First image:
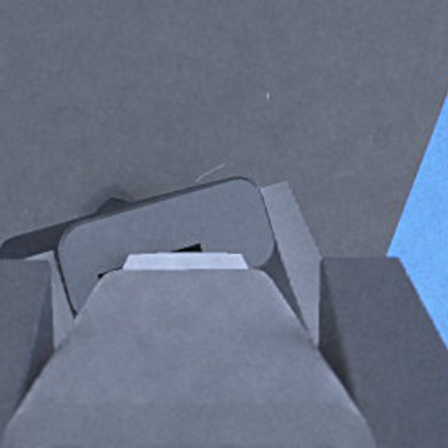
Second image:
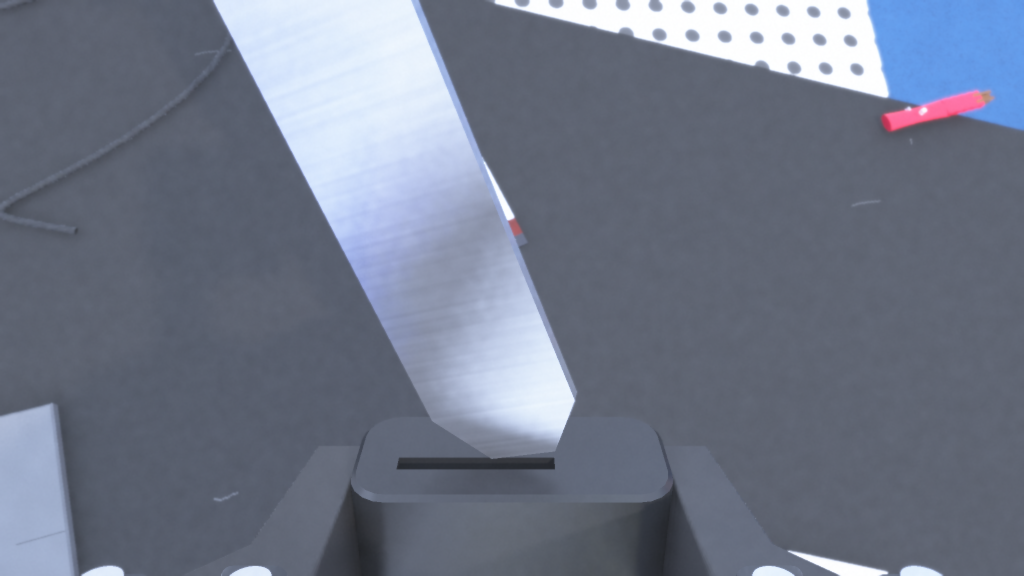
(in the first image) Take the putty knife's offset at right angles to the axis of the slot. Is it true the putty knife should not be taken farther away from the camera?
Yes
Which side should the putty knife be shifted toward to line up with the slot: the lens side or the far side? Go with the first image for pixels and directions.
the lens side
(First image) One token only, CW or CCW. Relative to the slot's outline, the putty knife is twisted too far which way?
CW
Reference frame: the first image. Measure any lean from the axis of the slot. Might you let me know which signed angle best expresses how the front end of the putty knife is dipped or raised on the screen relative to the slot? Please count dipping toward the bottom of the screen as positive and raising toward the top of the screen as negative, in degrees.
-5°
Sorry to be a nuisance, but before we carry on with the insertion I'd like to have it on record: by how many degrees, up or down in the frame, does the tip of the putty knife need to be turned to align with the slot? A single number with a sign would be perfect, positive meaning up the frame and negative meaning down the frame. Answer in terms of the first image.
-5°
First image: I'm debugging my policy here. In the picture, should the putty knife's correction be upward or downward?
Downward
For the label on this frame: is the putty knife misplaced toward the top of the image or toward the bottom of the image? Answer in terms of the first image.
Top
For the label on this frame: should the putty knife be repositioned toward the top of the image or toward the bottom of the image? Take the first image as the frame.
Bottom
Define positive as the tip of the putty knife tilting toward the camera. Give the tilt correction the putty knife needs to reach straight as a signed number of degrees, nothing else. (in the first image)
20
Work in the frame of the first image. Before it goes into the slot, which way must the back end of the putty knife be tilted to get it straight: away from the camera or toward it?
The back end must be tilted 20° away from the camera.
